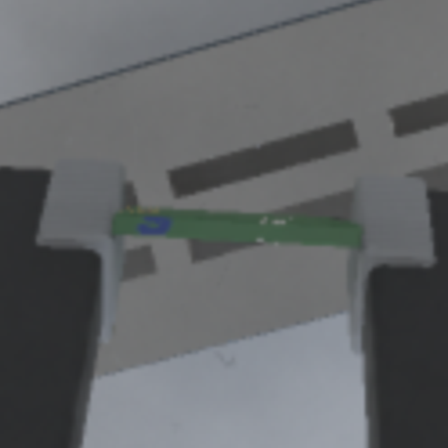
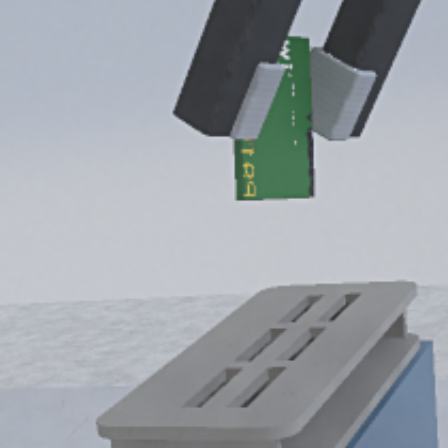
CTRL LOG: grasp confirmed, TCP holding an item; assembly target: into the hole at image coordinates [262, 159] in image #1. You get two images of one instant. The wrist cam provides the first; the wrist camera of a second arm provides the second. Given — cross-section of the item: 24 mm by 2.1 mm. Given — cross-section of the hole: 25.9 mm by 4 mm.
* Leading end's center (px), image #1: (238,221)
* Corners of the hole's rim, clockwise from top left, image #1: (166,170), (351,118), (360,148), (174,199)
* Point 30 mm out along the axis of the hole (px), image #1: (222,171)
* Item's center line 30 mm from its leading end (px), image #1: (237,229)
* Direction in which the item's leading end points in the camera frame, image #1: [-0.04, -0.03, 1.00]
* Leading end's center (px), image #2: (276,199)
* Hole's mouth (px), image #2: (261,344)
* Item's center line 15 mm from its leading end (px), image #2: (273,123)
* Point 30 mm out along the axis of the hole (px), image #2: (248,201)
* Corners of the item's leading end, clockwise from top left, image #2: (236,201), (244,200), (315,197), (306,198)
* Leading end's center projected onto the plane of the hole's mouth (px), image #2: (289,343)
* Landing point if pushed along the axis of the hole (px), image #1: (275,203)
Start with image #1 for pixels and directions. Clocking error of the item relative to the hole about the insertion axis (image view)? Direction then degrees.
CW 19 deg
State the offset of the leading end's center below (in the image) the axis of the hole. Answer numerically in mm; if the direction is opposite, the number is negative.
5.8
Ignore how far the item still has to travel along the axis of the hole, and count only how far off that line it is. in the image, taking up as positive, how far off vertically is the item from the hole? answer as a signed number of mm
-5.8 mm
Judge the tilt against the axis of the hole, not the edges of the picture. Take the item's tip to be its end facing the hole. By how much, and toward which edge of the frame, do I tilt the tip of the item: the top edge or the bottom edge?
3° toward the top edge
